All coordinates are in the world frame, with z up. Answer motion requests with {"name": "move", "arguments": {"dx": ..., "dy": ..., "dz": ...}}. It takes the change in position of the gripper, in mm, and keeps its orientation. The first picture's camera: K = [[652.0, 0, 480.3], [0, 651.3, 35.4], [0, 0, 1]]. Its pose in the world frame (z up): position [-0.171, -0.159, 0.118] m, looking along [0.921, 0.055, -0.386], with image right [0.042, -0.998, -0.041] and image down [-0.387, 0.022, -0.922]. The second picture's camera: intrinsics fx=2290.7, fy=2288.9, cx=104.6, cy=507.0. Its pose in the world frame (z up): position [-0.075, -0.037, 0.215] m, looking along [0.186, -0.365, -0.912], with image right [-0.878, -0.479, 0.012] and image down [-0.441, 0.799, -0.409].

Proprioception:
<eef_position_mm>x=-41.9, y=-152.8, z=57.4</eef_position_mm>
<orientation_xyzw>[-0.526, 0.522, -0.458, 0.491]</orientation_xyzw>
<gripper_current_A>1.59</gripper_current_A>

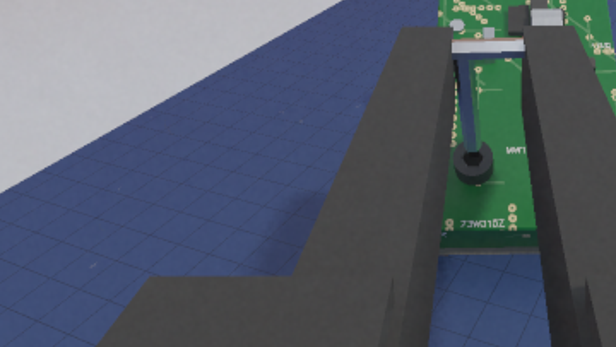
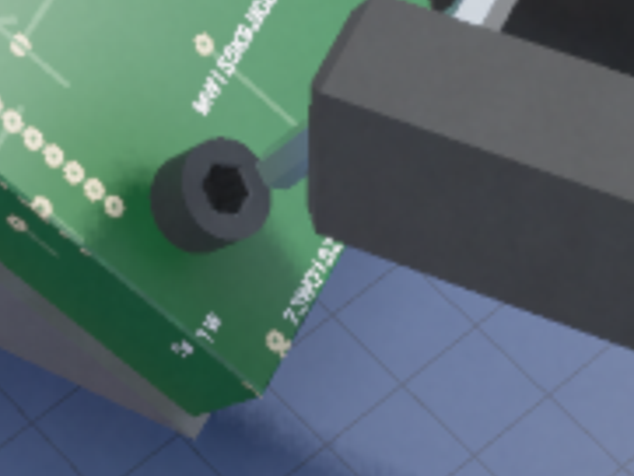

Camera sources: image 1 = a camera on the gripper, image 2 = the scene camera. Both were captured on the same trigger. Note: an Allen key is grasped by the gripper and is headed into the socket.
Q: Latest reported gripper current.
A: 1.59 A

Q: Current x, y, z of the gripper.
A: x=-41.9, y=-152.8, z=57.4

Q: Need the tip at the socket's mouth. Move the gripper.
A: {"name": "move", "arguments": {"dx": 4.4, "dy": 0.5, "dz": -5.9}}
